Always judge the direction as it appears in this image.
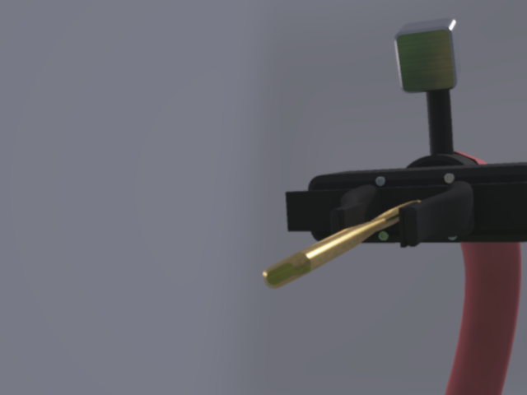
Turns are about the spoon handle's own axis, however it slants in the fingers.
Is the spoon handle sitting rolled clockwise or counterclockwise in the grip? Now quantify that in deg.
counterclockwise, 25°
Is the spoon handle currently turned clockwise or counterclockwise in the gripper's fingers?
counterclockwise
